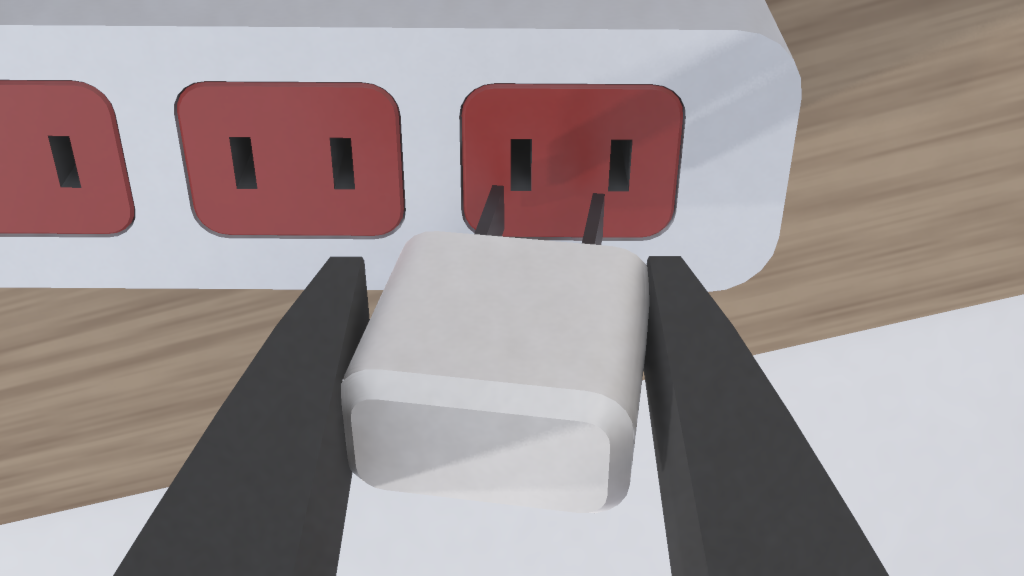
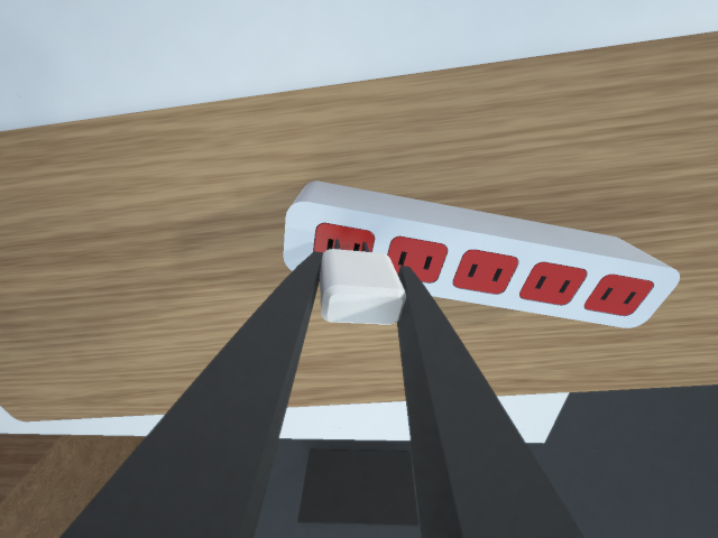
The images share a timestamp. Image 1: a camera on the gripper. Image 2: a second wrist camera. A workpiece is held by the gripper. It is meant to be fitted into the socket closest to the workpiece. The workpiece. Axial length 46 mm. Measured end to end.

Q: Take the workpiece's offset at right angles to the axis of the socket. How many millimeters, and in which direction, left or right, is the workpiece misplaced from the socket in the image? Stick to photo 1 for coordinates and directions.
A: 3.2 mm, left

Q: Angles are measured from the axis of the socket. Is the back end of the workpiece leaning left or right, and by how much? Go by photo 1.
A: Left, 9.3°

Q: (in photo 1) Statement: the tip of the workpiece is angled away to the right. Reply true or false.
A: true

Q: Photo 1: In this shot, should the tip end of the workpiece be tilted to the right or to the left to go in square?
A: It should be tilted to the left.

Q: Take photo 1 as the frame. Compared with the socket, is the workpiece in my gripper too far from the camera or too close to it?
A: It's too far from the camera.
